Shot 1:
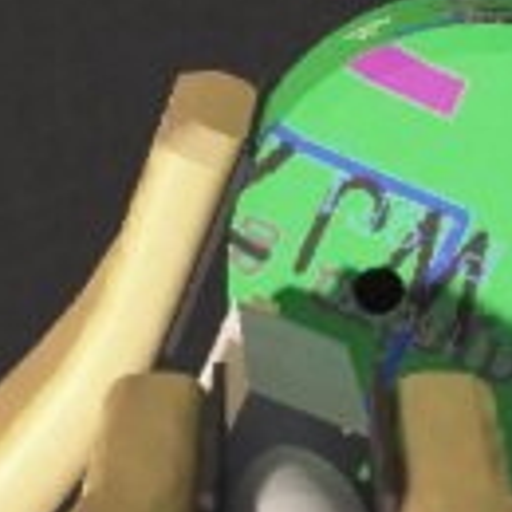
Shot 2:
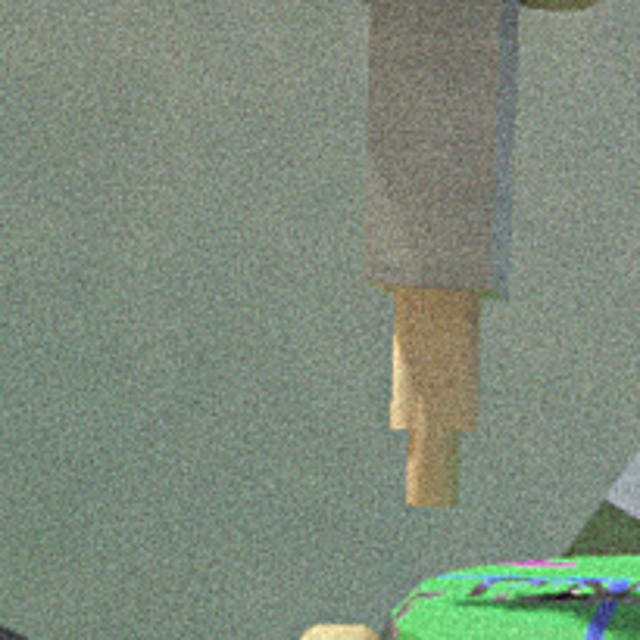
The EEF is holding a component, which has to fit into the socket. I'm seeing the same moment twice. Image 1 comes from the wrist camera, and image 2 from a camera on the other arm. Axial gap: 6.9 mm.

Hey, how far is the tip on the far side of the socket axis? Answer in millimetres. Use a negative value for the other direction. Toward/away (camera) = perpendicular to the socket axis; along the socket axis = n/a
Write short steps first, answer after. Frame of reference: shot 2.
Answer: Shot 2: tip at (432, 506), socket at (564, 595)
Shot 1: tip at (257, 317), socket at (378, 290)
Let g be the gap along the axis, d the offset away from shot 2's camera, and s the offset to the right in shot 2
s ≈ -9.4 mm
In shot 2 it looks 6.3 mm out along the axis: 0.99 g + 0.16 d + 0.01 s = 6.3
In shot 1 it looks 1.1 mm out along the axis: 0.32 g - 0.88 d + 0.36 s = 1.1
Solving: g = 6.9 mm, d = -2.6 mm
Final answer: -2.6
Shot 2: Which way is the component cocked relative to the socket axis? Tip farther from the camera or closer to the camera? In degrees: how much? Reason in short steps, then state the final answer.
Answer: If it were straight, the component would be seen about 84° from end-on
It's seen about 88° from end-on
Its back end leans 88 - 84 = 4° farther from the camera, so its tip points closer to the camera
Final answer: 4° closer
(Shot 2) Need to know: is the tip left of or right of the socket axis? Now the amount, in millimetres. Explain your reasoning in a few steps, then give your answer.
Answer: Tip at (432, 506), socket at (564, 595)
Gap along the axis ≈ 6.9 mm
Pushed straight in, it lands at (434, 601)
Its miss has a component of 129.5 px left
Scale that way ≈ 13.79 px/mm
Offset = 129.5 / 13.79 = 9.4 mm
Final answer: 9.4 mm left
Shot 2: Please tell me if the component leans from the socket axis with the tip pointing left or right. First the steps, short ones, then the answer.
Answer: Tip at (432, 506)
30 mm back along its center line: (445, 63)
If it were straight, that would be at (422, 56)
The difference has a component of 21.0 px right
At about 14.98 px/mm, that's 21.0 / 14.98 = 1.4 mm
Its back end leans asin(1.4 / 30) = 3° that way, so its tip points left
Final answer: Left
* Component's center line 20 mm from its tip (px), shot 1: (271, 396)
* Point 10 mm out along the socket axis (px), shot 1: (383, 332)
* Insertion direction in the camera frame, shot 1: [0.01, -0.40, 0.92]
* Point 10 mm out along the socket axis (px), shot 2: (563, 459)
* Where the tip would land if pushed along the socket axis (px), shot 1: (258, 289)
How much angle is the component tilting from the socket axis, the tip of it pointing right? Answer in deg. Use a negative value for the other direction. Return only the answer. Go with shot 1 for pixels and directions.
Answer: -4
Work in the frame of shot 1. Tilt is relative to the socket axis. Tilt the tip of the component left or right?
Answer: Right
